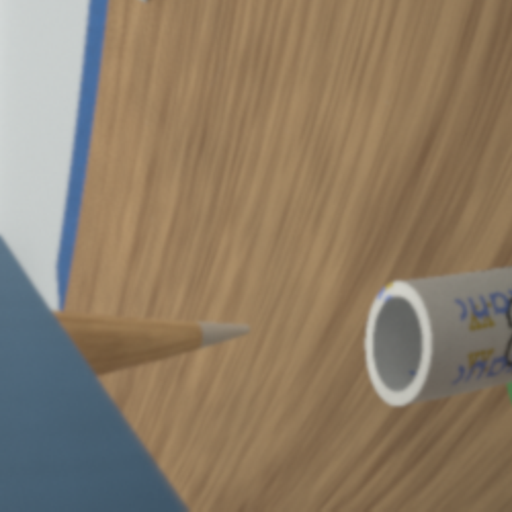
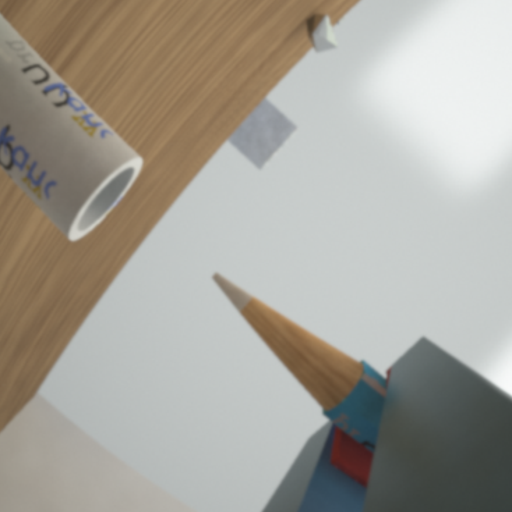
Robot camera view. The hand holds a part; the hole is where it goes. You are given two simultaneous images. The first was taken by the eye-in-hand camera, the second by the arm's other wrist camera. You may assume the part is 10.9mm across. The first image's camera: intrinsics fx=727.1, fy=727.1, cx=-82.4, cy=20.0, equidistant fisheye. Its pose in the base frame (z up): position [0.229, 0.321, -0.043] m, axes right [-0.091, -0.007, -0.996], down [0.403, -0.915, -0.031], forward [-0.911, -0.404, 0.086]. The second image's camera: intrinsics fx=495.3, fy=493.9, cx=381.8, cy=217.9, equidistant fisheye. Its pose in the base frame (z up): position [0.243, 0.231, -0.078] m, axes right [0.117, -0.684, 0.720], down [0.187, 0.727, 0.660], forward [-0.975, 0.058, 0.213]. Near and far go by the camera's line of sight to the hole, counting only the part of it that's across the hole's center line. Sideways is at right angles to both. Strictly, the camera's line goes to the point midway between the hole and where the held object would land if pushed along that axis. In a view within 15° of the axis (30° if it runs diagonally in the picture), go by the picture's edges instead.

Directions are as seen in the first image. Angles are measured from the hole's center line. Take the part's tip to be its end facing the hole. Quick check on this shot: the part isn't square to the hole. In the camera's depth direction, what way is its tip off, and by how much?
Away from the camera, 4°
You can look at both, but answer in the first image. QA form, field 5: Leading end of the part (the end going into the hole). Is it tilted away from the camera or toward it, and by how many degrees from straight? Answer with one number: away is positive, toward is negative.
4°
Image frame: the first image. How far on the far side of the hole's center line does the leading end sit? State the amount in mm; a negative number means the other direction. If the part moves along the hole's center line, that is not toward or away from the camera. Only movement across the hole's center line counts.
3.7
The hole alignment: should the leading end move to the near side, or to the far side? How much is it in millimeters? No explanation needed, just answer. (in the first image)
near side, 3.7 mm
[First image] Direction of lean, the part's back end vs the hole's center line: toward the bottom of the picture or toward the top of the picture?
down
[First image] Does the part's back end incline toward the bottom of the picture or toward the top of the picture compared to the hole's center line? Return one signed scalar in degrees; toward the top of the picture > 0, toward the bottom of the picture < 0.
-4
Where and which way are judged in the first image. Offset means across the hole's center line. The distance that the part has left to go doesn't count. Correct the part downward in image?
Yes
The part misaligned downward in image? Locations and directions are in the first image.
No
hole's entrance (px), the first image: (396, 343)
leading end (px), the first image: (247, 329)
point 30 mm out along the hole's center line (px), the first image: (161, 364)
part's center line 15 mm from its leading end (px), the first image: (126, 342)
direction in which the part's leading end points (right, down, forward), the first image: [1.00, 0.00, 0.00]
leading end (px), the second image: (213, 274)
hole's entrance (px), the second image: (106, 199)
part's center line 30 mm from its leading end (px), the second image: (363, 402)
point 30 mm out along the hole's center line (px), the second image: (267, 340)
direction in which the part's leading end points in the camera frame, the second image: [-0.72, -0.68, -0.12]
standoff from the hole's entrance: 18.5 mm
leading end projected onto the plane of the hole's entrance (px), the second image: (122, 191)
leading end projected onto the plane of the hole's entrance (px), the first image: (380, 317)
